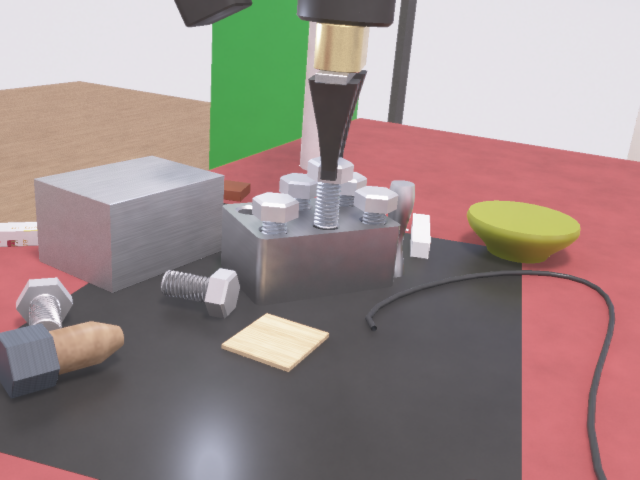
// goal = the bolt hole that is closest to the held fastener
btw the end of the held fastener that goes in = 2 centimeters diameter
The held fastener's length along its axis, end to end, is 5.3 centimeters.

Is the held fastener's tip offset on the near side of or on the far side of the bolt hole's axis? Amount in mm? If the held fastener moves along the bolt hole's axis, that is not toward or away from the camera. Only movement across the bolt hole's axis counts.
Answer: Can't tell exactly from this view: somewhere between 4.0 mm to the near side and 7.0 mm to the far side. I'd look again from closer, or from another side.
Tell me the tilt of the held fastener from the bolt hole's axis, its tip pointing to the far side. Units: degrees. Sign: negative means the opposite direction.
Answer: 0
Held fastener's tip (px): (325, 224)
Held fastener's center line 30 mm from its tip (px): (328, 189)
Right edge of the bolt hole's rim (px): (338, 226)
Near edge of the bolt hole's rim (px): (325, 229)
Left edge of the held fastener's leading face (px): (314, 223)
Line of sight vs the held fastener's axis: 71°
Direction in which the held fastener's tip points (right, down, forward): [-0.08, 0.94, 0.34]
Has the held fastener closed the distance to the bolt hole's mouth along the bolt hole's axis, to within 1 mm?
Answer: Yes
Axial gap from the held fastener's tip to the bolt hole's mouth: 0.2 mm
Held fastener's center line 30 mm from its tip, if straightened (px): (328, 189)
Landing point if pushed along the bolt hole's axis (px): (325, 225)
